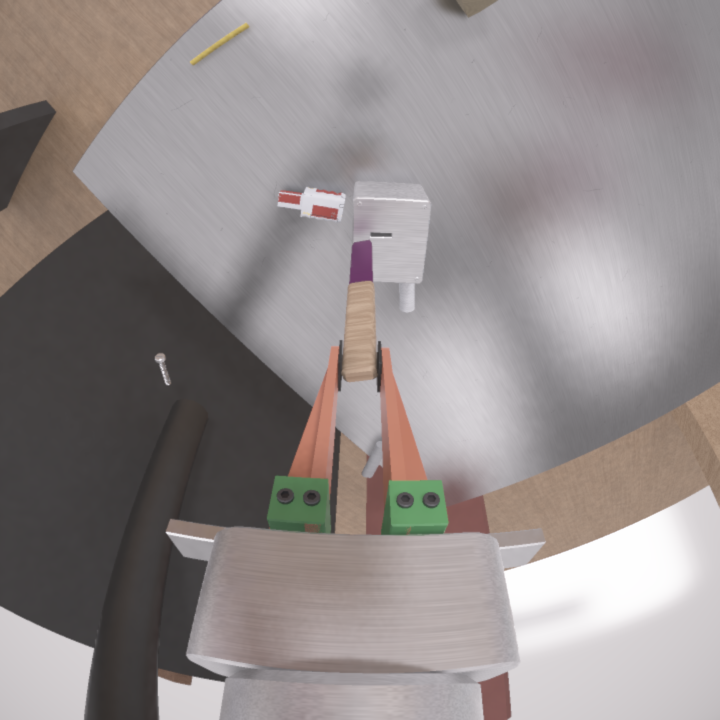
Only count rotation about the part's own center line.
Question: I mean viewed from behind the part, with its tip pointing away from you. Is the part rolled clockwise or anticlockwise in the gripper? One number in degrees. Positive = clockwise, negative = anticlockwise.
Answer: -12
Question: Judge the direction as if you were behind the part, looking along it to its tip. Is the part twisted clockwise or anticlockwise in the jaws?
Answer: anticlockwise
